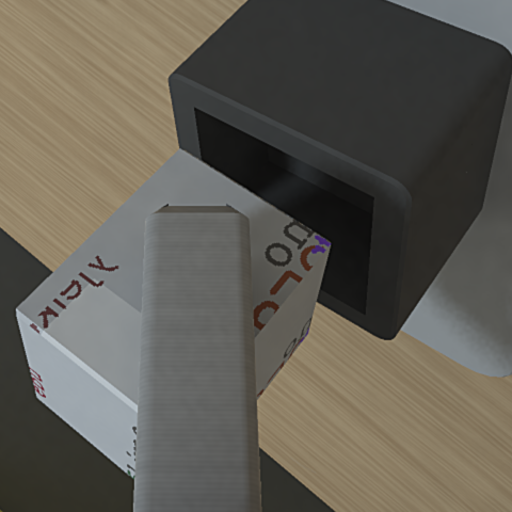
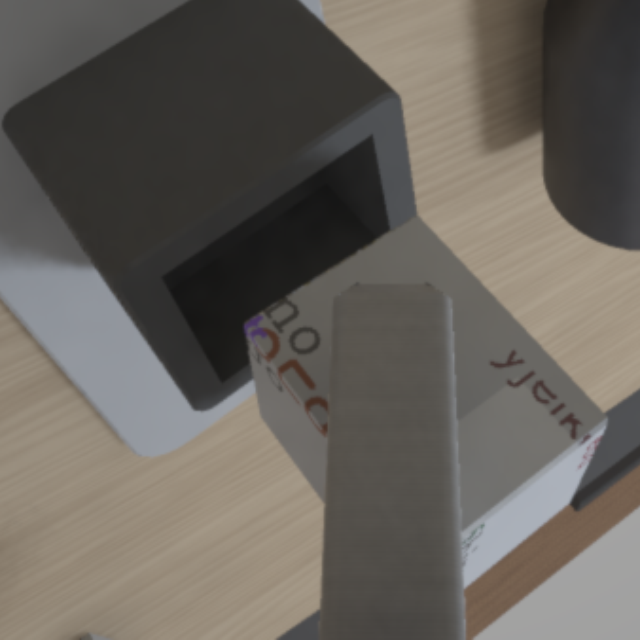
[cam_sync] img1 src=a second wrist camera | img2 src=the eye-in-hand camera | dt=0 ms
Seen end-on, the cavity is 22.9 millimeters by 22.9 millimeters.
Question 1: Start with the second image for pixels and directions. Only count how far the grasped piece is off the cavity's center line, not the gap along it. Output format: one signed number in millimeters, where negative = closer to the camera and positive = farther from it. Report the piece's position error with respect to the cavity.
1.7
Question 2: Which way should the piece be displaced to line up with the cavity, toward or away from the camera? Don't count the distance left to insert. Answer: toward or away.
toward
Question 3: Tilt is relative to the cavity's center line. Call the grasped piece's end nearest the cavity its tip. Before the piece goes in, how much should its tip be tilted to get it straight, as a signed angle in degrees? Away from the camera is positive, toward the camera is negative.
+3°
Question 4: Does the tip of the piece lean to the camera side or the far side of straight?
It leans to the camera side, by 3°.
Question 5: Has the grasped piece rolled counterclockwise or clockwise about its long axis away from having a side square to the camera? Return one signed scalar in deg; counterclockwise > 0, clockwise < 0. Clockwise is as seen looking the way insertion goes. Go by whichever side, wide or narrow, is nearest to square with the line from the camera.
-17
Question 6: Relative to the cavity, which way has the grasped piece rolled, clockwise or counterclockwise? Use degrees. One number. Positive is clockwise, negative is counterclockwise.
7
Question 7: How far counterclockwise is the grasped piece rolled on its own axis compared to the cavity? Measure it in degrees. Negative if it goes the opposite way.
-7
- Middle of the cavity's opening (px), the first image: (281, 213)
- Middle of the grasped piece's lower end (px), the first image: (248, 242)
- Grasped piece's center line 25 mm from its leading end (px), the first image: (96, 414)
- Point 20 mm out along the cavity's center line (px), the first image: (173, 343)
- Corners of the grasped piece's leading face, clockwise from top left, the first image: (182, 146), (333, 241), (309, 331), (179, 242)
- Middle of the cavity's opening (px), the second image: (292, 266)
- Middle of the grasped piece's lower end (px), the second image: (333, 317)
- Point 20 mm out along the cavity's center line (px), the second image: (420, 418)
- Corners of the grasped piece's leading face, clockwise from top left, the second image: (241, 322), (415, 212), (407, 313), (258, 413)
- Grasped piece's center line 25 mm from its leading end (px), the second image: (507, 528)
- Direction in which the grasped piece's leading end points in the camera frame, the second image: [-0.60, -0.64, 0.48]
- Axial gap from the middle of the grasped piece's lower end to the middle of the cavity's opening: 6.2 mm
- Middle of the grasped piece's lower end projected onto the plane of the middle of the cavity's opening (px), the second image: (297, 273)
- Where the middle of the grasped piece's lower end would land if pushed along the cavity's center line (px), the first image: (279, 204)
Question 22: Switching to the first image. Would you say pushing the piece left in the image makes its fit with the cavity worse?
Yes
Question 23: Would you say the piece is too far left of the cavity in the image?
Yes
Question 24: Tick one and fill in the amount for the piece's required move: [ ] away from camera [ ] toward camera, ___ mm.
Away from camera, 1.4 mm
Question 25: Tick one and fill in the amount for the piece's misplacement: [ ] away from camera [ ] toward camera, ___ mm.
Toward camera, 1.4 mm
